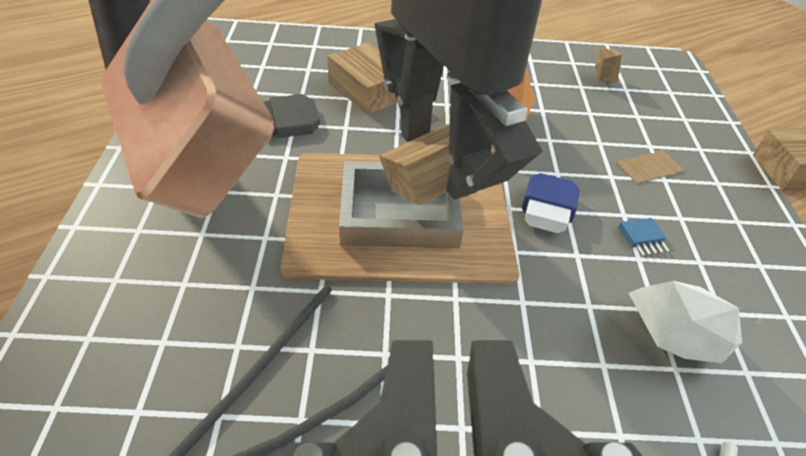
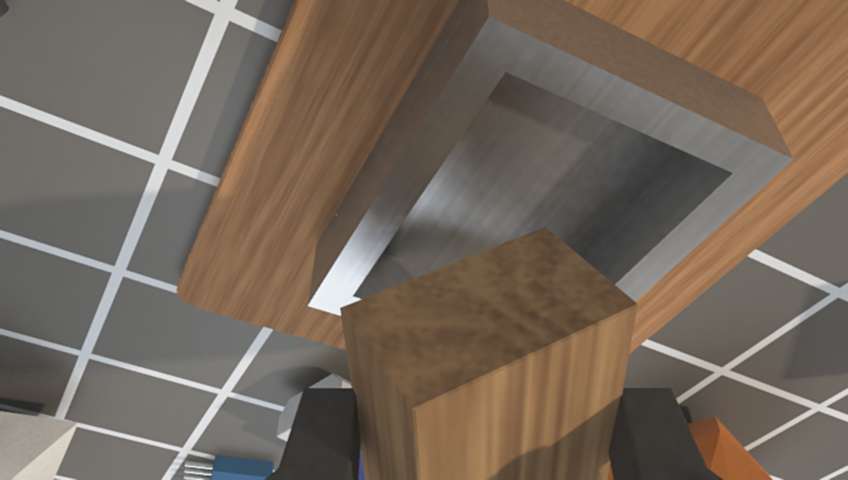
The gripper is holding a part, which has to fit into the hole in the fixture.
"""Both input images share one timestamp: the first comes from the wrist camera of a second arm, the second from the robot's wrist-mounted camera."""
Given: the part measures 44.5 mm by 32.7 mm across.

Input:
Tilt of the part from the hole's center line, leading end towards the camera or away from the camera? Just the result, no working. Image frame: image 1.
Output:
Towards
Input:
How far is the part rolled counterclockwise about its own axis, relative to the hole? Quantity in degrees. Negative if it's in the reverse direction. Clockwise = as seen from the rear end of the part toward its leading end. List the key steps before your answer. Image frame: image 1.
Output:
Across its leading end, its midline runs from (404, 198) to (481, 160)
Matched to the hole, that would run from (400, 192) to (488, 165)
So it's rolled about 27° counterclockwise
Final answer: +27
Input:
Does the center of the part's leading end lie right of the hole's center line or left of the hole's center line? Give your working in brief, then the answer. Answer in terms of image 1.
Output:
Leading end at (444, 179), hole at (401, 193)
Gap along the axis ≈ 12.8 mm
Pushed straight in, it lands at (441, 198)
Its miss has a component of 40.5 px right
Scale that way ≈ 1.98 px/mm
Offset = 40.5 / 1.98 = 20.5 mm
Final answer: Right
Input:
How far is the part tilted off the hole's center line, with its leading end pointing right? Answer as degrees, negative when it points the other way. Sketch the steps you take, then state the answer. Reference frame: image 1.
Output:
Leading end at (444, 179)
20 mm back along its center line: (431, 141)
If it were straight, that would be at (448, 146)
The difference has a component of 17.1 px left
At about 2.13 px/mm, that's 17.1 / 2.13 = 8.0 mm
Its rear end leans asin(8.0 / 20) = 24° that way, so its leading end points right
Final answer: +24
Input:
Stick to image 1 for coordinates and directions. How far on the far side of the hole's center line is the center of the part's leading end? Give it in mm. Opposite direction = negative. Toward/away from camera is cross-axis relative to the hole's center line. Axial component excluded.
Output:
-0.2
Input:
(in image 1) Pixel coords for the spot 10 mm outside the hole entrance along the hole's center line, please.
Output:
(402, 178)
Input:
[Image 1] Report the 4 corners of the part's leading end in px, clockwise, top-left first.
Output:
(391, 191), (465, 156), (499, 165), (419, 205)
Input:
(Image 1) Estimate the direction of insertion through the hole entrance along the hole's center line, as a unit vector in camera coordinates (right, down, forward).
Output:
[-0.06, 0.69, 0.72]
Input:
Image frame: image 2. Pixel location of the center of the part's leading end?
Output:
(450, 374)
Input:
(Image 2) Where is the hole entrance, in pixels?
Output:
(526, 239)
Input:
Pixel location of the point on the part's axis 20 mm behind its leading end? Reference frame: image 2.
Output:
(525, 468)
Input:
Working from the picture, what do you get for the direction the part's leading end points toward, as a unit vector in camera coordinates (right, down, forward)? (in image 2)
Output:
[-0.49, -0.51, 0.71]
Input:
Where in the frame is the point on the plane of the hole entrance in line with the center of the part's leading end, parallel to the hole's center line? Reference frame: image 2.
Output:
(448, 310)
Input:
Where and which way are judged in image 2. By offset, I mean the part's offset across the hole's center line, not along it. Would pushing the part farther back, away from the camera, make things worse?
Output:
Yes
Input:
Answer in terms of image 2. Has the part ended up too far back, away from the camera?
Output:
Yes
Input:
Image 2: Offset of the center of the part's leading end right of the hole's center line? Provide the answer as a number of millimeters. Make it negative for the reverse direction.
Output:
-13.1
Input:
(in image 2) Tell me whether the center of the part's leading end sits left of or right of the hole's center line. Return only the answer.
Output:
Left
